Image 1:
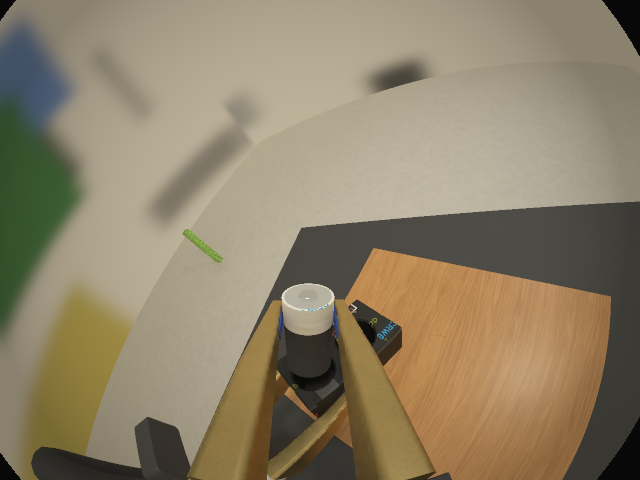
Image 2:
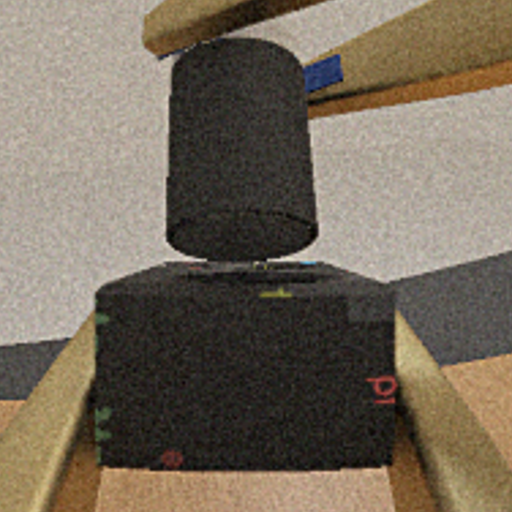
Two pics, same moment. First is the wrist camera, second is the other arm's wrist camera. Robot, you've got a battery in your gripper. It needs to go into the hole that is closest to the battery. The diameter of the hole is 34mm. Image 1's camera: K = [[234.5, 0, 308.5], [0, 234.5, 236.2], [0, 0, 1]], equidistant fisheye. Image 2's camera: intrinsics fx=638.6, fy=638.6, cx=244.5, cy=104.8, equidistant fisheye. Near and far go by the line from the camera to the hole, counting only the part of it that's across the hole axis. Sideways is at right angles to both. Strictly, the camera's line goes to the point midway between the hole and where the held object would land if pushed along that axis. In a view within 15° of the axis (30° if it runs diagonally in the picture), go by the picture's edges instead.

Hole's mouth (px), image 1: (312, 370)
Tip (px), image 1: (309, 361)
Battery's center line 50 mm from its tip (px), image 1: (308, 309)
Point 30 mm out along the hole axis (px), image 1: (300, 352)
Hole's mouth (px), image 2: (259, 277)
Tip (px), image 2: (242, 240)
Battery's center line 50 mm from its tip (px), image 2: (236, 52)
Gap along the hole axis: 8.0 mm
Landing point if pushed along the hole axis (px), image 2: (242, 277)
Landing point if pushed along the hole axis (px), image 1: (312, 366)
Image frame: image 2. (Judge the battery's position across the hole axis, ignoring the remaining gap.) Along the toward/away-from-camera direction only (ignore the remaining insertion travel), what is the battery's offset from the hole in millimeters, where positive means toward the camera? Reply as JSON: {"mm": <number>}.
{"mm": -1.8}
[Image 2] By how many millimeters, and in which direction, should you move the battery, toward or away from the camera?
1.8 mm toward the camera
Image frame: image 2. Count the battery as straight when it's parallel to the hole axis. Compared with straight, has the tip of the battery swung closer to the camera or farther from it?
closer
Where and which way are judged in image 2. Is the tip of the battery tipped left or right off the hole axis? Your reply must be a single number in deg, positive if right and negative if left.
+2
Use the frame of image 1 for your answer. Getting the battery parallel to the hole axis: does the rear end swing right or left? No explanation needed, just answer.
Left
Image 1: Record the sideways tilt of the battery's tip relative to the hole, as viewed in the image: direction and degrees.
Left, 20°
